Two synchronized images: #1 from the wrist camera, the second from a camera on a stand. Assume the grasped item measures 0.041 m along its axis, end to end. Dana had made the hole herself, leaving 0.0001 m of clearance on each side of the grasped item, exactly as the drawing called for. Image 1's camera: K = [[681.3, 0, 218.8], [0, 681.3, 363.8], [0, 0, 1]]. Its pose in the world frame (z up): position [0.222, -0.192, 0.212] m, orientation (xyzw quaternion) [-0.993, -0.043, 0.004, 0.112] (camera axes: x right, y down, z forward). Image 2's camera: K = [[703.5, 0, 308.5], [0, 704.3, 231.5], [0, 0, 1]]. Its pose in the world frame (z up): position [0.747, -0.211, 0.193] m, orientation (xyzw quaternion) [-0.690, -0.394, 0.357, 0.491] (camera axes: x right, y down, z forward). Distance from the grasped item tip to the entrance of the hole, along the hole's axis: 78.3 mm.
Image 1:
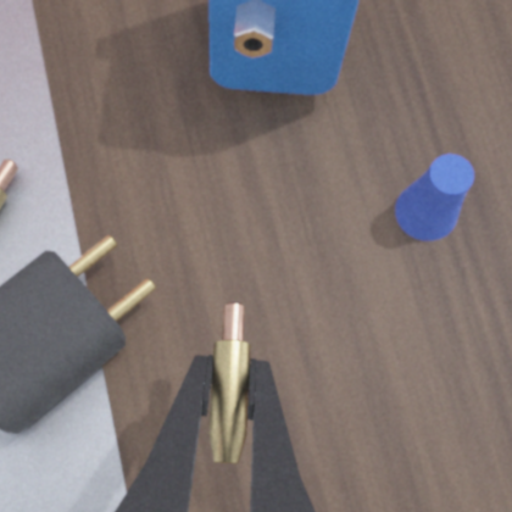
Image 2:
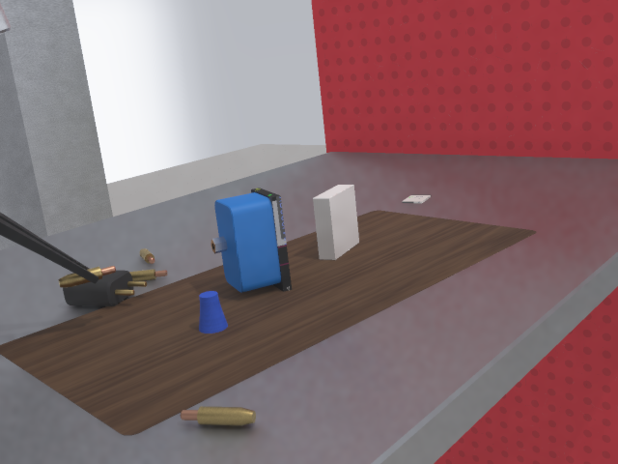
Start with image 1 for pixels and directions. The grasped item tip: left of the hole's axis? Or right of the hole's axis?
Right

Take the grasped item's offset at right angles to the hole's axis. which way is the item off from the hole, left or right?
right

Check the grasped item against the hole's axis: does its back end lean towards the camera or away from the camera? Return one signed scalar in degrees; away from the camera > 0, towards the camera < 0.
2

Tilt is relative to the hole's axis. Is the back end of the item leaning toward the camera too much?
No

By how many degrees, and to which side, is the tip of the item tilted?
2° to the left

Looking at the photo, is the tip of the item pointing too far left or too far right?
It's pointing too far left.
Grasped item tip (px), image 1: (234, 304)
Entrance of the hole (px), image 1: (253, 44)
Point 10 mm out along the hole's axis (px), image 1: (250, 75)
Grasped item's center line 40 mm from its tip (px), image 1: (226, 457)
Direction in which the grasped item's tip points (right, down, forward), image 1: [0.05, -0.98, 0.20]
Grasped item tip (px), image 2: (115, 268)
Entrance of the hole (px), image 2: (213, 246)
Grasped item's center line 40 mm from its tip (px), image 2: (61, 283)
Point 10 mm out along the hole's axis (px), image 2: (201, 249)
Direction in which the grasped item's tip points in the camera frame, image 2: [0.88, -0.24, 0.42]
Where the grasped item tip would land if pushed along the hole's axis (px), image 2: (213, 246)
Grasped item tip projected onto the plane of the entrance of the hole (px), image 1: (256, 44)
